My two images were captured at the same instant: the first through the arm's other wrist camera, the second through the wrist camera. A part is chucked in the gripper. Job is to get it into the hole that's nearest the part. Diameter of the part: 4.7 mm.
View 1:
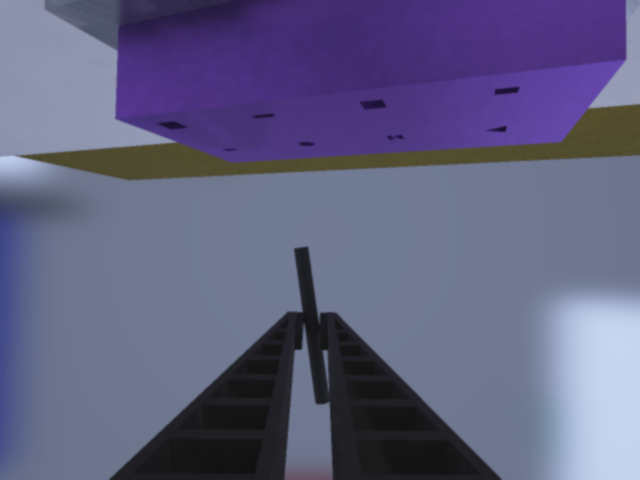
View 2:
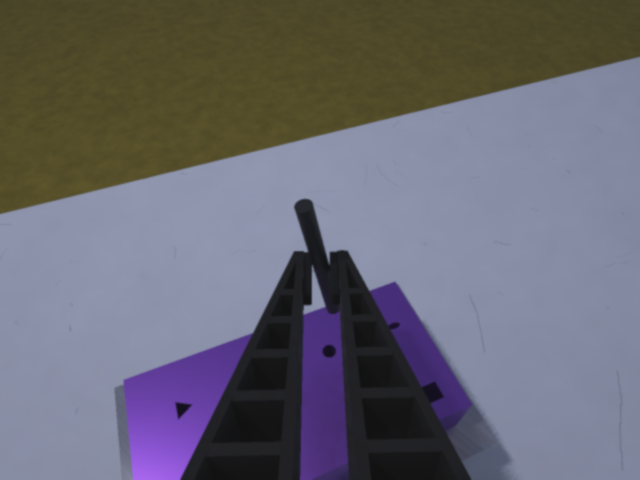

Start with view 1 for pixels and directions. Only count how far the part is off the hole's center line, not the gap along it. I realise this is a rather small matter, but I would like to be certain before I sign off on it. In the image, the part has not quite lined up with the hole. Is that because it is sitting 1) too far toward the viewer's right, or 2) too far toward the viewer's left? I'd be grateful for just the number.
2
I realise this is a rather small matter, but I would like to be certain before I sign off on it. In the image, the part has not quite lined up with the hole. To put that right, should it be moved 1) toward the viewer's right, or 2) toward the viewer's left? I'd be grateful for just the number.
1
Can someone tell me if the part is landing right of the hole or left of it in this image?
It's landing left of it.
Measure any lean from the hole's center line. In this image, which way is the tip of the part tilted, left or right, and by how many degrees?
Left, 9 degrees
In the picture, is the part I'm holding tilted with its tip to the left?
Yes
